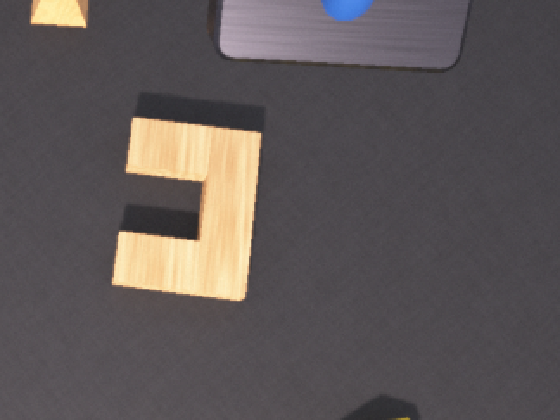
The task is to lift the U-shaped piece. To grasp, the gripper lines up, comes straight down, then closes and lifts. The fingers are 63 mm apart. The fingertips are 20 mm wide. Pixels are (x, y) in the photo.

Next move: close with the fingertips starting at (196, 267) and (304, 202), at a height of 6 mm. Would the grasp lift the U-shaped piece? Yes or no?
No
